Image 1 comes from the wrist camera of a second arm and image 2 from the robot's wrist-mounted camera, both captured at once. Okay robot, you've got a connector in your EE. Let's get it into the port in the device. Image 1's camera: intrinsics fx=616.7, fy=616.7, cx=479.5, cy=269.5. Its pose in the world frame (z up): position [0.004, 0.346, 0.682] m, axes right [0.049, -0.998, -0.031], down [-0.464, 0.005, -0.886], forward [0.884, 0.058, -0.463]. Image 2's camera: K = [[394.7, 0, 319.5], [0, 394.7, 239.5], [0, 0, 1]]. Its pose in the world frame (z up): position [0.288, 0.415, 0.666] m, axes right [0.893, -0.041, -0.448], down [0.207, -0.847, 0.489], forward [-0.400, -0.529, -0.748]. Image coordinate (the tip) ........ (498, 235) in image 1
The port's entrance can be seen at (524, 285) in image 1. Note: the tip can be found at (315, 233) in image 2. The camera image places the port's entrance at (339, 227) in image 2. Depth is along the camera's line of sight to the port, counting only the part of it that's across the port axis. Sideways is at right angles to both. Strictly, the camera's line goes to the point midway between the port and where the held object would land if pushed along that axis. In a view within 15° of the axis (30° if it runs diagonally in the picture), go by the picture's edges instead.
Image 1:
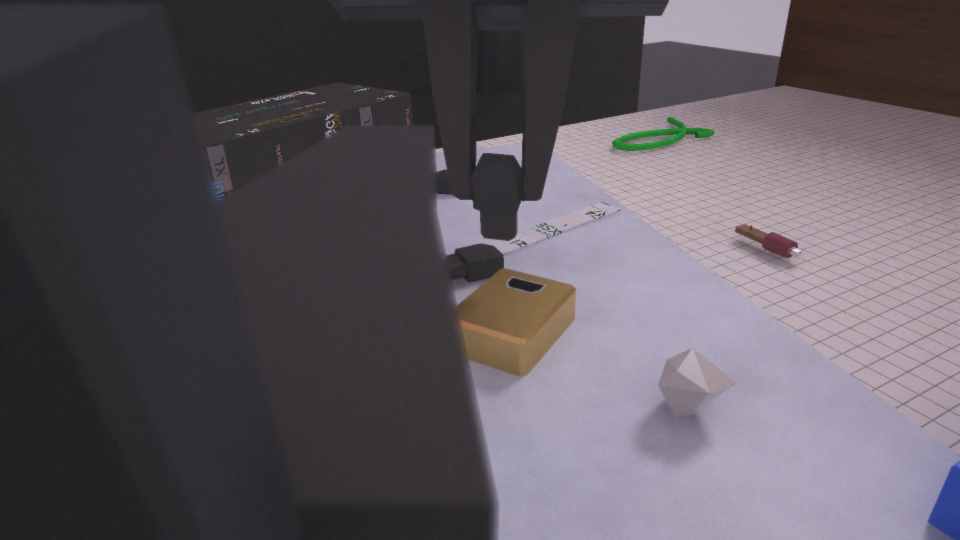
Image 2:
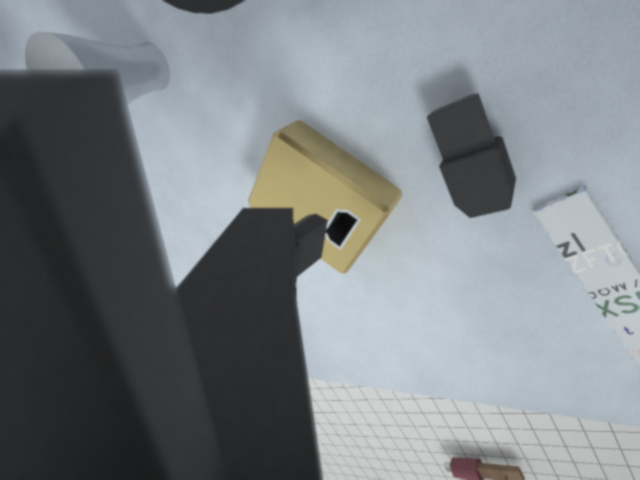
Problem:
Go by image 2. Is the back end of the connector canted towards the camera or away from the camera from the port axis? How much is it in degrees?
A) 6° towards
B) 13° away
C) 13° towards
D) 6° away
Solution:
D
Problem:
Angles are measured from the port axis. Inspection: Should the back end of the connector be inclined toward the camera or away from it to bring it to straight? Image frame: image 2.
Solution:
The back end should be inclined 6° toward the camera.
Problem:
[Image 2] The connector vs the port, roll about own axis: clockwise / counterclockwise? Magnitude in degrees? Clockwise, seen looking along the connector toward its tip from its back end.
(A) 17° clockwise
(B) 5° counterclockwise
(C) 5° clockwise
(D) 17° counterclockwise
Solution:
D
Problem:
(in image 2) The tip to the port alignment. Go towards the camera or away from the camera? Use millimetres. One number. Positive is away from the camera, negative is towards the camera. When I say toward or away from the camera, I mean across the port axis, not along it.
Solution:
10
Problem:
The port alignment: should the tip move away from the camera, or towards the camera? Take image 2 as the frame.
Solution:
away
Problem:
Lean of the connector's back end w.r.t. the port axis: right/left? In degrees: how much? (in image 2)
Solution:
left, 8°
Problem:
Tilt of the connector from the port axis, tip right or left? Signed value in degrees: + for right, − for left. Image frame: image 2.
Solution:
8
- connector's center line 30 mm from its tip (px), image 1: (496, 171)
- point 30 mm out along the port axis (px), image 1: (524, 221)
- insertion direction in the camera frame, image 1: [0.03, 0.89, 0.46]
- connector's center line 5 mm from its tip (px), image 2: (305, 240)
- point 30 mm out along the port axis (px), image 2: (300, 272)
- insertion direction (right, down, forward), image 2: [0.45, -0.49, 0.75]
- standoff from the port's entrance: 23 mm
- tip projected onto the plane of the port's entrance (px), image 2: (345, 202)
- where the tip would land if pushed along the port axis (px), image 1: (499, 283)
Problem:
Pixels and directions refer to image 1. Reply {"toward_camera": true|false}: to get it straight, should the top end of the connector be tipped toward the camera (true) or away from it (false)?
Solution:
{"toward_camera": false}
